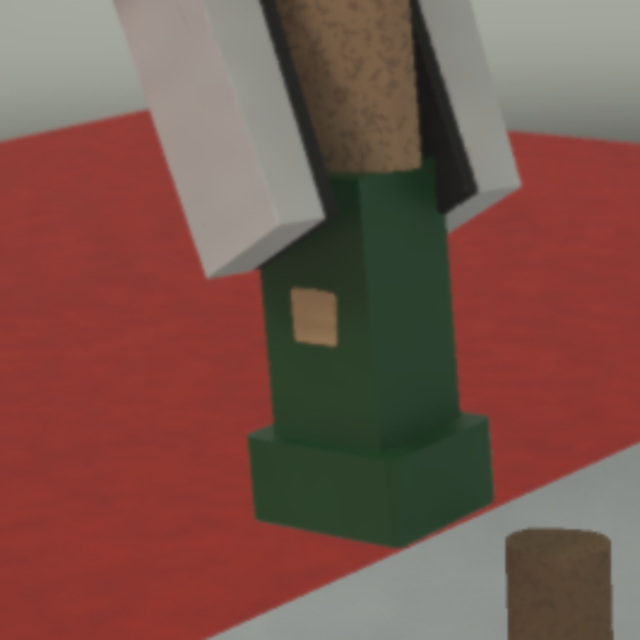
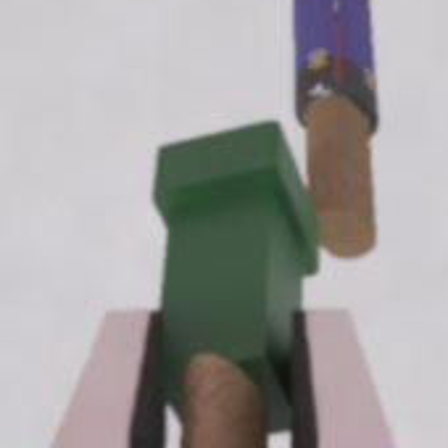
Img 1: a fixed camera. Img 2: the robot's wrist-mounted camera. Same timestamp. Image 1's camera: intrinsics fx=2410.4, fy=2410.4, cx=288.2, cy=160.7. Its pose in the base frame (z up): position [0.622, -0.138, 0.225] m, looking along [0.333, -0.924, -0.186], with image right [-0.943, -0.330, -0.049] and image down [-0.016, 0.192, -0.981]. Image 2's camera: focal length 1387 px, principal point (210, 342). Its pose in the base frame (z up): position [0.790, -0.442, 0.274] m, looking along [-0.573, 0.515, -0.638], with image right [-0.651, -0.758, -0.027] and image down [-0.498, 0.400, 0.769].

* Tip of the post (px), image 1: (557, 541)
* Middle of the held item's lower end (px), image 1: (374, 511)
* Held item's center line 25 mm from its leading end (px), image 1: (355, 272)
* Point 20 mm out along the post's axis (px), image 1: (551, 349)
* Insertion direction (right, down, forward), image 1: [0.05, 0.98, 0.19]
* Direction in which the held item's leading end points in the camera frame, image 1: [0.08, 0.98, 0.18]
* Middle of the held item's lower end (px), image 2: (240, 186)
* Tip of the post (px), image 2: (342, 234)
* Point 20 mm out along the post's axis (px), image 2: (347, 347)
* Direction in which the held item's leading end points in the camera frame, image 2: [0.05, -0.75, 0.66]
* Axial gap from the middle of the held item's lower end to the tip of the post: 3 mm
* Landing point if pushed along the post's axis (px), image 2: (240, 170)
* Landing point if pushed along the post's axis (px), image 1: (375, 539)
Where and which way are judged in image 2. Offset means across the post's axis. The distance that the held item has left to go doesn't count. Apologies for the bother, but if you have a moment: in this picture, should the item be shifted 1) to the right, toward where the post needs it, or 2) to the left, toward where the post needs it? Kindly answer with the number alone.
1
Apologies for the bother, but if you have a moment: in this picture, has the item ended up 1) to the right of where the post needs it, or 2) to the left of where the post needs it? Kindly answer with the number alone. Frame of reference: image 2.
2
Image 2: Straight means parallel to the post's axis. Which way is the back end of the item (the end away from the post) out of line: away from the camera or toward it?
Toward it
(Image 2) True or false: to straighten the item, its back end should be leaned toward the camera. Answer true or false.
false
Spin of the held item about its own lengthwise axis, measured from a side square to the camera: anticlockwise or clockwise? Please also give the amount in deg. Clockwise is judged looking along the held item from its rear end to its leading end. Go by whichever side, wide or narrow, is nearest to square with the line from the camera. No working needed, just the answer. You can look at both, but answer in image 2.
20.7 degrees anticlockwise
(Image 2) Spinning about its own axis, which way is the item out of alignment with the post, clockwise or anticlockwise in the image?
It's out clockwise.
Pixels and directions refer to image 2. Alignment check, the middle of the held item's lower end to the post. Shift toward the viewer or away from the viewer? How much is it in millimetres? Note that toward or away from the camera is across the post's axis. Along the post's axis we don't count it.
12 mm away
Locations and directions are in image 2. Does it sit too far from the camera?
No.
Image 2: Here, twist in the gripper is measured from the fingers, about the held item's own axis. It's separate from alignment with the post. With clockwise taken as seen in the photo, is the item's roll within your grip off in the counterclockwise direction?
Yes
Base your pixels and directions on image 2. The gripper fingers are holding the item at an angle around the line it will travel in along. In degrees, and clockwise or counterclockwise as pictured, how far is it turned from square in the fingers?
18.0 degrees, counterclockwise
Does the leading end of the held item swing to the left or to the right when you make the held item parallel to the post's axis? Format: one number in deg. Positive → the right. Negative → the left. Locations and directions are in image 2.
-1.3
